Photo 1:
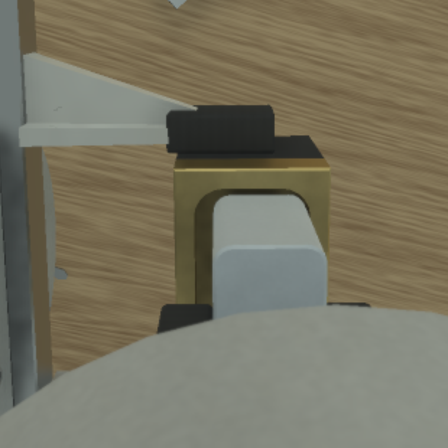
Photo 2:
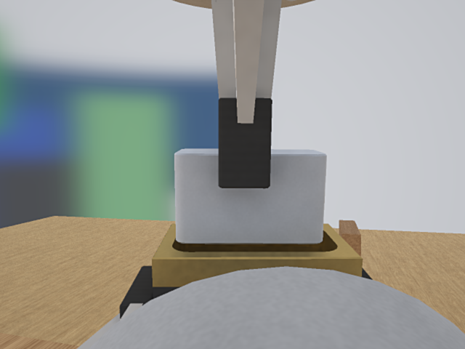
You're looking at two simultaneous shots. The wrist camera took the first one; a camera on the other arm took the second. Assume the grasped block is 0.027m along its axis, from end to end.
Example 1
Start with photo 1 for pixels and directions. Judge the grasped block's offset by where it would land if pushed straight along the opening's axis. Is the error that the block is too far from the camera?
No
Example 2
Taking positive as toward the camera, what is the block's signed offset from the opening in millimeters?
+1 mm
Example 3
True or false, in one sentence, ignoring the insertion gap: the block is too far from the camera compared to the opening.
False, it is not too far from the camera.
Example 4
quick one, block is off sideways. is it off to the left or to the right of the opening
to the right
